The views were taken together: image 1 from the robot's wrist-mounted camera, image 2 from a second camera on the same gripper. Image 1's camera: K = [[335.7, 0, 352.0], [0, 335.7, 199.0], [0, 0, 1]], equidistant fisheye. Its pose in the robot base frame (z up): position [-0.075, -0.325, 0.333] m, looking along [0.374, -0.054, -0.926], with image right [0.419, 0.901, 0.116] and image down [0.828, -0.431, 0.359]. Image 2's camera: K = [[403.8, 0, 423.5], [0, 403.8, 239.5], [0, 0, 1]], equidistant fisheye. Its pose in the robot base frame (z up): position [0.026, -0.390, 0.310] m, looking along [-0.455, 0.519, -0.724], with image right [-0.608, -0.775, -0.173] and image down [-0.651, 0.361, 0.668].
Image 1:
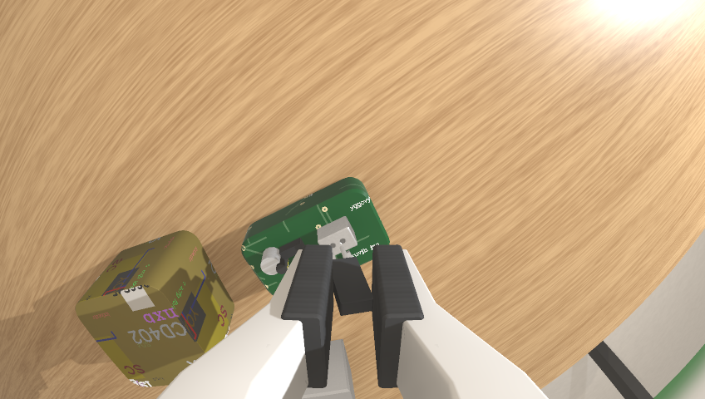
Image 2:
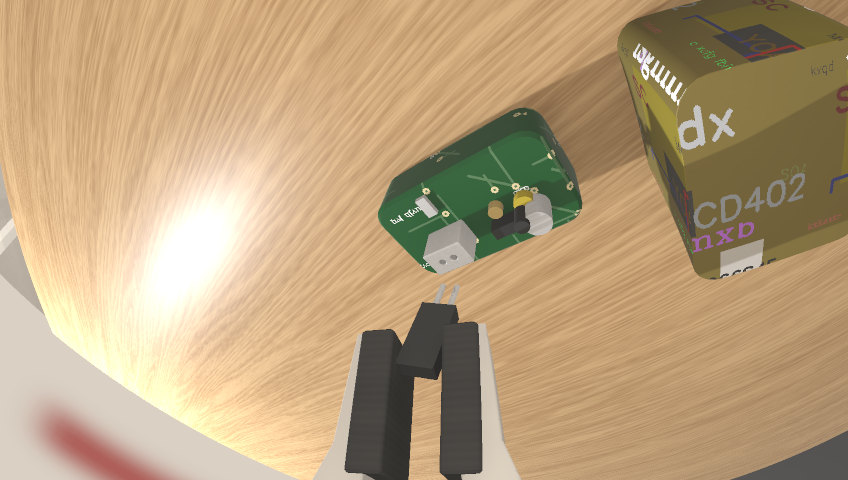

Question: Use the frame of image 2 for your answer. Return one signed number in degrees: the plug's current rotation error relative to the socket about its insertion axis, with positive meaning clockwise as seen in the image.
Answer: 25
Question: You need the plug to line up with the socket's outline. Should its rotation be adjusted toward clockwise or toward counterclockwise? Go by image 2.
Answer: It should be adjusted toward counterclockwise.
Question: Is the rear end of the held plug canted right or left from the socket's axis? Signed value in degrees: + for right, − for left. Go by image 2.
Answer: -8
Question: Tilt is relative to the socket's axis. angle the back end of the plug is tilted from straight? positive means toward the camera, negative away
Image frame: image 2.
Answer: +3°
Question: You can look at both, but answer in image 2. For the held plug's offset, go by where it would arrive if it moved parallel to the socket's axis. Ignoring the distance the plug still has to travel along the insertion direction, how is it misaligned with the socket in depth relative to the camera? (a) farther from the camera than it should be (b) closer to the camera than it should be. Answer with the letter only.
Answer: a
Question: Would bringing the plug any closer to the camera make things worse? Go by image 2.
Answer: No
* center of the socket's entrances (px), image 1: (337, 243)
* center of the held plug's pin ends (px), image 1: (336, 248)
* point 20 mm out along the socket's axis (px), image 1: (343, 279)
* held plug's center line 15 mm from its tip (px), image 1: (347, 280)
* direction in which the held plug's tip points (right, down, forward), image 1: [-0.24, -0.44, 0.87]
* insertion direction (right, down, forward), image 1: [-0.12, -0.36, 0.93]
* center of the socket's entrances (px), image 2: (448, 260)
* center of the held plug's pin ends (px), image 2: (450, 286)
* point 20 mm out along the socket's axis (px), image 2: (435, 325)
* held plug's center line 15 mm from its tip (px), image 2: (431, 333)
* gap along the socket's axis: 0.0067 m
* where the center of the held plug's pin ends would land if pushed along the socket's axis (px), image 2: (453, 266)
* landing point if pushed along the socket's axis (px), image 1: (334, 237)
